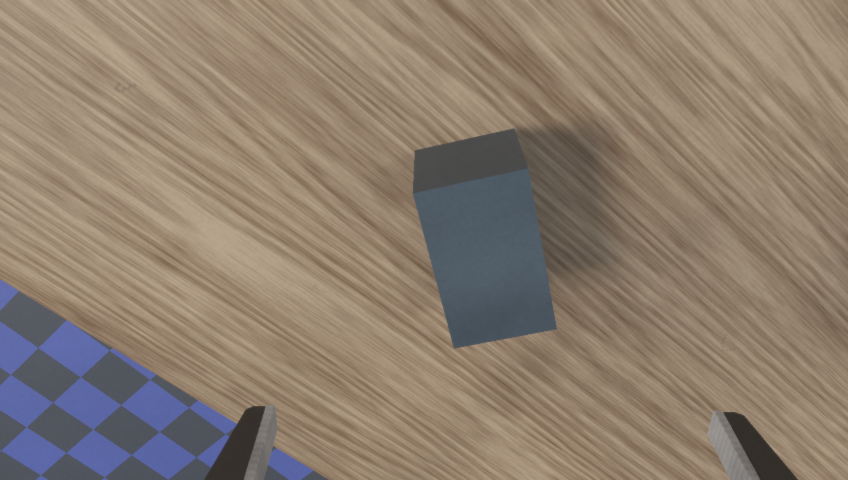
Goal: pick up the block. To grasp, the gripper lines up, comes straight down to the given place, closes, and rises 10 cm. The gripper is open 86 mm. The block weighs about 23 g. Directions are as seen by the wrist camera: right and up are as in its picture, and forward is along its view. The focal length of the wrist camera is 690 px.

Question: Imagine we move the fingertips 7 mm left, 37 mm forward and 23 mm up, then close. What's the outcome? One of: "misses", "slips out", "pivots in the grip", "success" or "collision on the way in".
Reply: success

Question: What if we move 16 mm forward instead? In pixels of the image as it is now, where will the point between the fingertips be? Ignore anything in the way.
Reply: (485, 399)

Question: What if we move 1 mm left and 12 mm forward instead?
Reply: (482, 404)

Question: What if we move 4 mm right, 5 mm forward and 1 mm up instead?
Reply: (508, 406)

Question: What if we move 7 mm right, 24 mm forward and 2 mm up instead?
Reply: (511, 383)
